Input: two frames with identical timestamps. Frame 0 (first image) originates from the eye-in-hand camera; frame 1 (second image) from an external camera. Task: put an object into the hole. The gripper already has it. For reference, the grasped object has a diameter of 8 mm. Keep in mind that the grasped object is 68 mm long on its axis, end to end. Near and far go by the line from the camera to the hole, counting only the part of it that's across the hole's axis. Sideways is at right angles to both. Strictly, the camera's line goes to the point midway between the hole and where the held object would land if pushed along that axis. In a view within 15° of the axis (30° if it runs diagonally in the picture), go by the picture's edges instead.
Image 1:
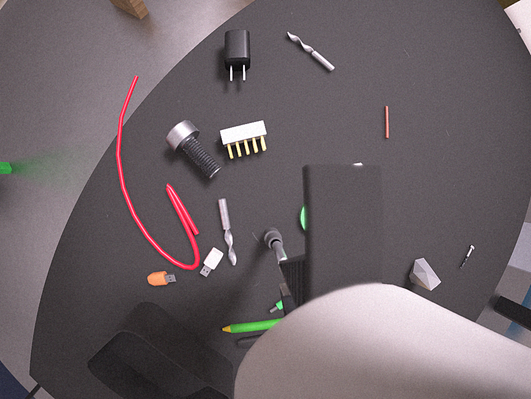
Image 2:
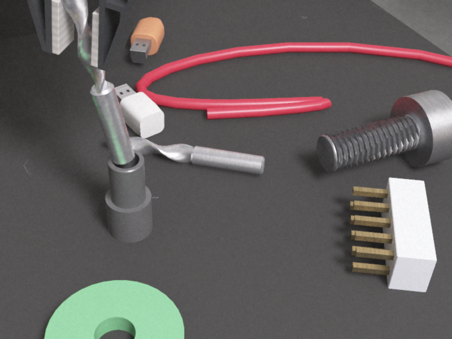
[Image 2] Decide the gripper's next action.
Tilt the object's back end 11 degrees to the right and 3 degrees nearer to the camera, pivoting on its leading end. Then slide it straight in.

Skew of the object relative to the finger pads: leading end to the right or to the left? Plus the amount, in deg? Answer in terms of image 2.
18 degrees right
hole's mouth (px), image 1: [275, 244]
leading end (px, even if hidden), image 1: [276, 244]
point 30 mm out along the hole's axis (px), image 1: [281, 255]
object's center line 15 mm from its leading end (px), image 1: [279, 253]
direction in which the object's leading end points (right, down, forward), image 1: [-0.12, -0.26, 0.96]
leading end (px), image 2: [124, 159]
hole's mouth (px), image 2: [125, 159]
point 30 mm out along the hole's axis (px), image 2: [120, 89]
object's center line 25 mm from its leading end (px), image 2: [105, 100]
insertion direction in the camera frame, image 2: [-0.04, 0.75, 0.66]
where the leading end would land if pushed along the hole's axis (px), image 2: [124, 160]
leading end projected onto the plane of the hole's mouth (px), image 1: [276, 244]

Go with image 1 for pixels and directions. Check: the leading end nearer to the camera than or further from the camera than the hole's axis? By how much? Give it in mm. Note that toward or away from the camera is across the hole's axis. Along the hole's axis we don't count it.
0.5 mm further

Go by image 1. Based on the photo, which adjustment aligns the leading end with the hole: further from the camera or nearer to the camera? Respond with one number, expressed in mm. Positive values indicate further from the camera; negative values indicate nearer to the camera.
-0.5
